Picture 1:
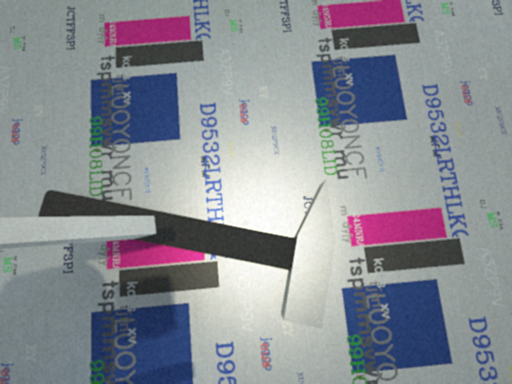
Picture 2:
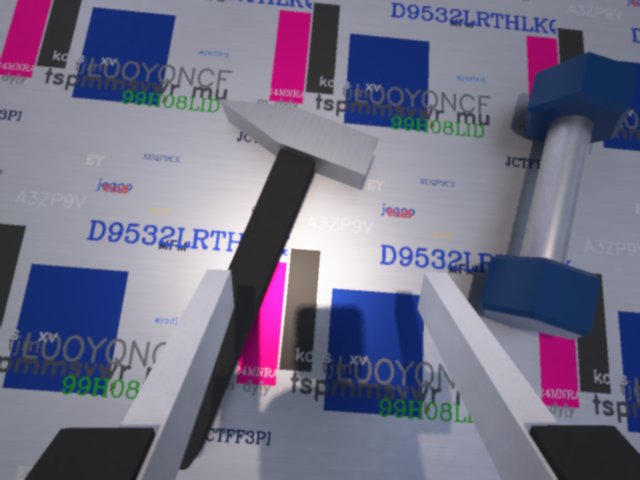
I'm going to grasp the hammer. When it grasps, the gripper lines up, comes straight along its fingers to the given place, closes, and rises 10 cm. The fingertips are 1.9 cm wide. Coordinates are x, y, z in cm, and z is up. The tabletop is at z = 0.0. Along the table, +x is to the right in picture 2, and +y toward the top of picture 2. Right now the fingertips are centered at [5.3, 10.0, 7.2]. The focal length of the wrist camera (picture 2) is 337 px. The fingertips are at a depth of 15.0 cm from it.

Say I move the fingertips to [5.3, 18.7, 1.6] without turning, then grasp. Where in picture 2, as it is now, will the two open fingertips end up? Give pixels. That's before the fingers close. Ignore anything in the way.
[257, 156] and [385, 159]

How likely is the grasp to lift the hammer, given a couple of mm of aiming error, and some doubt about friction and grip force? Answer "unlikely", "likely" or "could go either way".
could go either way
